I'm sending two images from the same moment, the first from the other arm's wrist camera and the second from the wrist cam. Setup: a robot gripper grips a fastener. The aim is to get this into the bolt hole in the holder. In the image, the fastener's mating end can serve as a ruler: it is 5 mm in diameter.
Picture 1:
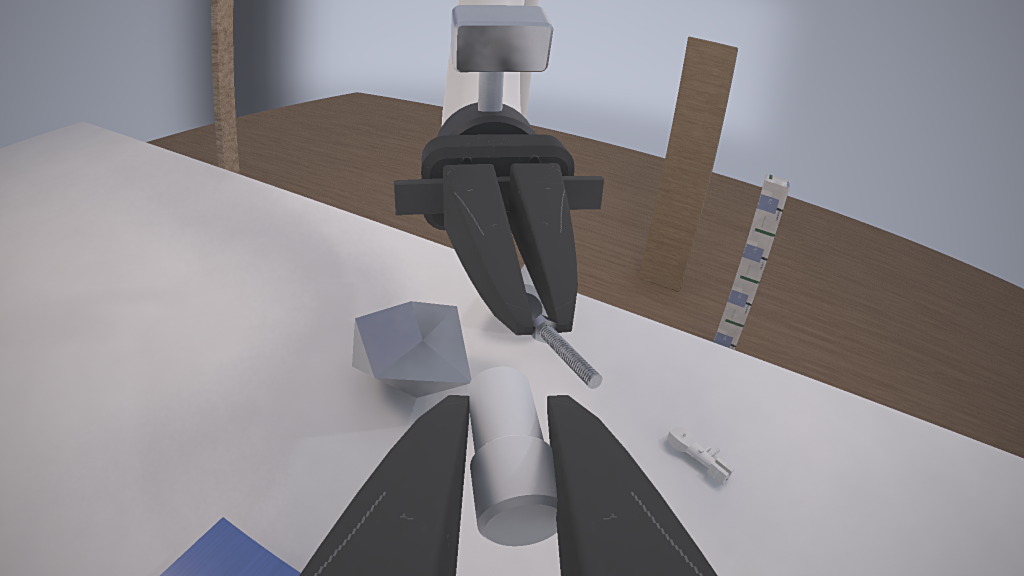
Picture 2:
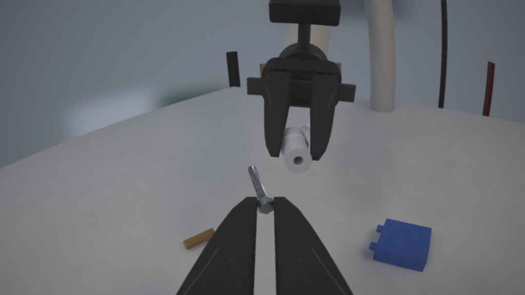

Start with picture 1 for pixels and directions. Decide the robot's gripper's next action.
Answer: Swing the fastener's rear end 16 deg right and 4 deg to the near side, pivoting on its tip. Move the fastener 26.0 mm left and 11.1 mm to the near side. Then guide it straight in.
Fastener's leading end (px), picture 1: [595, 382]
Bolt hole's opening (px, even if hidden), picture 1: [498, 390]
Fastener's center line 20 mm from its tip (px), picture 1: [563, 348]
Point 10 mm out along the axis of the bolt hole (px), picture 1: [494, 365]
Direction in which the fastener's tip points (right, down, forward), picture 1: [0.38, 0.38, -0.84]
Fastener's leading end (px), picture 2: [251, 168]
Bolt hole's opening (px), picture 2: [298, 161]
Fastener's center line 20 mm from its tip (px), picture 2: [259, 188]
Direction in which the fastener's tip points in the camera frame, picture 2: [-0.23, -0.47, 0.85]
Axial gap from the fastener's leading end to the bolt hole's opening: 3.5 mm
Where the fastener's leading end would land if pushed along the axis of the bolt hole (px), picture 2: [252, 166]
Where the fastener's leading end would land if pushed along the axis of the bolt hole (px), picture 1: [598, 390]
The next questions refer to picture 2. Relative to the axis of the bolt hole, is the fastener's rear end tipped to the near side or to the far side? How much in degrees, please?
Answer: 10 deg to the far side
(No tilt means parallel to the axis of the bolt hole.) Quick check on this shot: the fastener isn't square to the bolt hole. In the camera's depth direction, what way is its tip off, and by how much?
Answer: Toward the camera, 10°
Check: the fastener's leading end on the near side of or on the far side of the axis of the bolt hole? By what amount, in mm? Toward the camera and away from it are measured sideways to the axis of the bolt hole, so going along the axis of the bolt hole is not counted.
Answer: 0.8 mm to the far side
